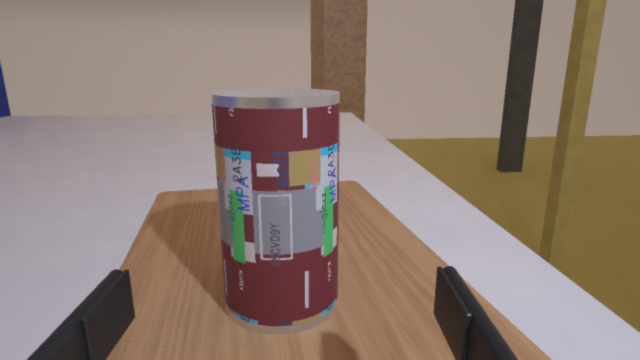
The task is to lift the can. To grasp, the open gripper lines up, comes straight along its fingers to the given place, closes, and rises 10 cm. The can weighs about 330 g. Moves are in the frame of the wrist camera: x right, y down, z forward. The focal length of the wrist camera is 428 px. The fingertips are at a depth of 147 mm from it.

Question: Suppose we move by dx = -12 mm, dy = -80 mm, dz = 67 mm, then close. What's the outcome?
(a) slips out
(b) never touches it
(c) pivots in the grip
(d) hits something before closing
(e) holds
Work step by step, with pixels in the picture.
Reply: Open fingertips: (166, 97) and (374, 97)
Their height above the table: 120 mm
Way in: clear.
The fingers overlap it by 24 mm from their tips.
Width at the pads: 62 mm
Once gripped, the pads press on it about 15° from head-on.
Weight: about 330 g
Center of mass: (279, 203)
The pads can hold that.
Answer: e
